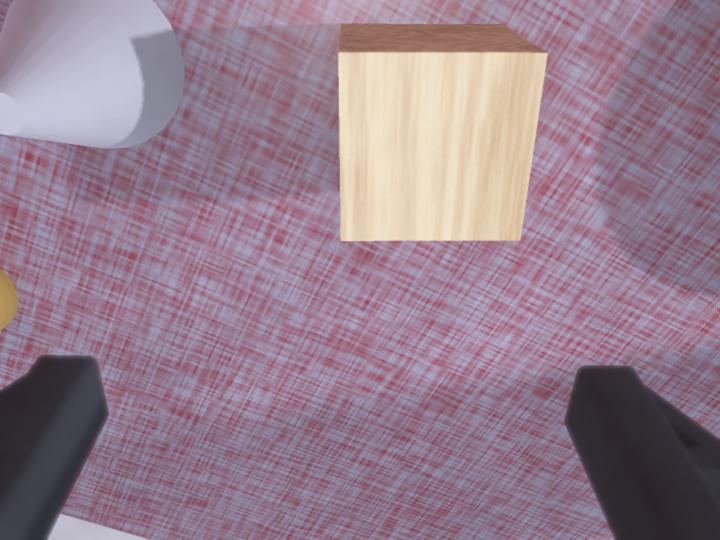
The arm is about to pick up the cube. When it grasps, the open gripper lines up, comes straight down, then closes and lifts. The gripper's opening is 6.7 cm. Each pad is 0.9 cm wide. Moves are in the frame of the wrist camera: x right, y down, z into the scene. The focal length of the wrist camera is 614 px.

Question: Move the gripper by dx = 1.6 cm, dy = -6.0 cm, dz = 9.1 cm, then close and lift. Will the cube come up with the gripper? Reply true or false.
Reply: true
